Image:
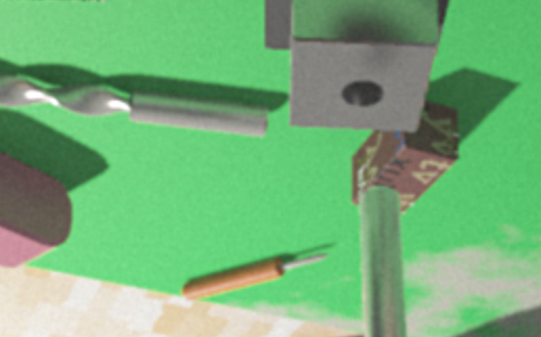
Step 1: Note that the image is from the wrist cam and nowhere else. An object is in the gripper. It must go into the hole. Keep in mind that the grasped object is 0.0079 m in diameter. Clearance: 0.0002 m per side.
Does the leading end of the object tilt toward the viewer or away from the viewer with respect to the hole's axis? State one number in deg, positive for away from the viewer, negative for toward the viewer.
0
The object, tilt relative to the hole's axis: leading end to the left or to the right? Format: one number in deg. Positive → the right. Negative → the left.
-2
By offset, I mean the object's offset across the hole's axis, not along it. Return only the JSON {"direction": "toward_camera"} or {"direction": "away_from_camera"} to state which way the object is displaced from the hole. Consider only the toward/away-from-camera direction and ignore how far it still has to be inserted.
{"direction": "away_from_camera"}
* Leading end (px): (379, 194)
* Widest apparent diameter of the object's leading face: 32 px
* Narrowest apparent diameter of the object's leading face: 16 px
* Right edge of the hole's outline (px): (384, 93)
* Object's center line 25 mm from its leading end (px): (384, 310)
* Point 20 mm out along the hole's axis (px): (363, 184)
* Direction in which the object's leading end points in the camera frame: [-0.02, -0.94, 0.34]
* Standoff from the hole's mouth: 1.62 cm
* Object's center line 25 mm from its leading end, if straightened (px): (380, 310)
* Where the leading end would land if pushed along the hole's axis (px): (378, 124)
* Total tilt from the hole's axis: 2°
